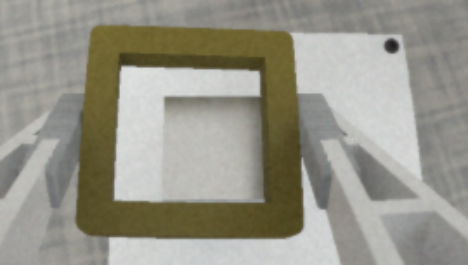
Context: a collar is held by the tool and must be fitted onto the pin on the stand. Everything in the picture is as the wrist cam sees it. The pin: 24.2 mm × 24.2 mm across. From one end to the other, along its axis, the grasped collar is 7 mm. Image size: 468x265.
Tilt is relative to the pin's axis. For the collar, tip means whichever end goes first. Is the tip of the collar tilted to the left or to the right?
The tip is tilted to the left.
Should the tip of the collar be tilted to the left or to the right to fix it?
The tip should be tilted to the right.
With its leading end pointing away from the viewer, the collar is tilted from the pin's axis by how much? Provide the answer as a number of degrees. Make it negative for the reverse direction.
0
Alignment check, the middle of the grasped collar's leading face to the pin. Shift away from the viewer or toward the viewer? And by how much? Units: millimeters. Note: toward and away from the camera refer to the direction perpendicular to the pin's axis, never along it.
0 mm
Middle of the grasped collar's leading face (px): [190, 135]
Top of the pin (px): [216, 146]
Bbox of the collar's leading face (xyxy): [80, 39, 295, 238]
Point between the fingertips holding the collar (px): [191, 109]
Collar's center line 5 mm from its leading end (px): [191, 128]
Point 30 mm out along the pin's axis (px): [220, 100]
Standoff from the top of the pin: 9 mm
